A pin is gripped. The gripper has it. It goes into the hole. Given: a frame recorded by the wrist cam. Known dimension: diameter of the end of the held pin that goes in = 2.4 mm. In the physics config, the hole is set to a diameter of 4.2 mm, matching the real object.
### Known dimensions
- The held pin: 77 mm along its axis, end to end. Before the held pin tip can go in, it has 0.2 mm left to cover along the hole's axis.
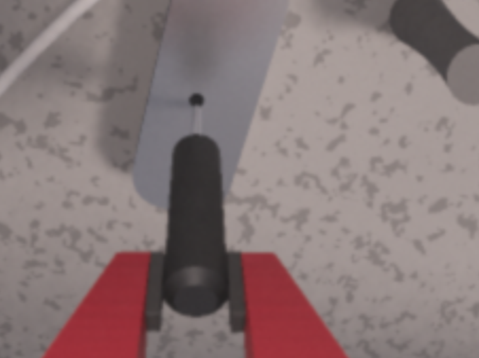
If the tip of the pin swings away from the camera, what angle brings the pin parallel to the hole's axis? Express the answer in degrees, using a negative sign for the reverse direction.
0
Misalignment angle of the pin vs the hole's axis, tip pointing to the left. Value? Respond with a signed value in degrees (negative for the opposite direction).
0
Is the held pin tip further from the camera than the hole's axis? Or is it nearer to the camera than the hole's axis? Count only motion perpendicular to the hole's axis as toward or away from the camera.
Further
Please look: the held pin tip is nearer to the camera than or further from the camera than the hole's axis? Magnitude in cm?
0.13 cm further
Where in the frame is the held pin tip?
(196, 105)
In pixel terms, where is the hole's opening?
(196, 100)
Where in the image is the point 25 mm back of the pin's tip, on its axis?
(196, 149)
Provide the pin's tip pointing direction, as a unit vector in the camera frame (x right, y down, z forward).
[-0.01, -0.63, 0.78]
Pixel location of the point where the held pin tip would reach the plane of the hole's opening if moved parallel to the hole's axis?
(196, 104)
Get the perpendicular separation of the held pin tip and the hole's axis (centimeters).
0.13
